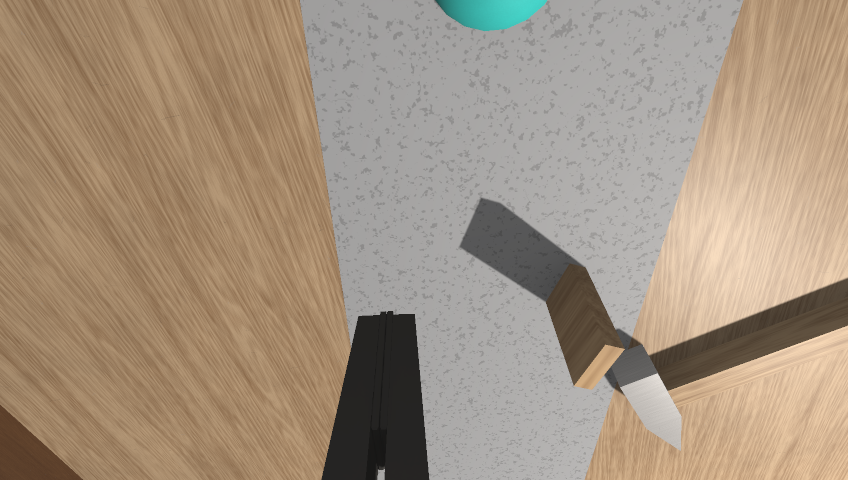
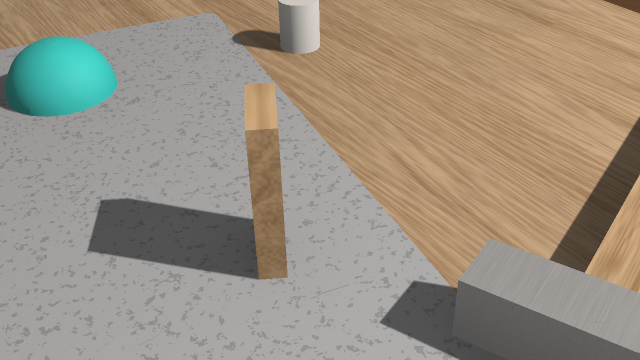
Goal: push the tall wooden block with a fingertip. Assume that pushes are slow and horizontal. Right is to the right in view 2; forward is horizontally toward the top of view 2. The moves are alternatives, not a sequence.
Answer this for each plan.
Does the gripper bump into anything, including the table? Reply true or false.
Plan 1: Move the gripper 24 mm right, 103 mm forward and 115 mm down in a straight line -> false
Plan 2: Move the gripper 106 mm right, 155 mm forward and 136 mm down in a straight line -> false
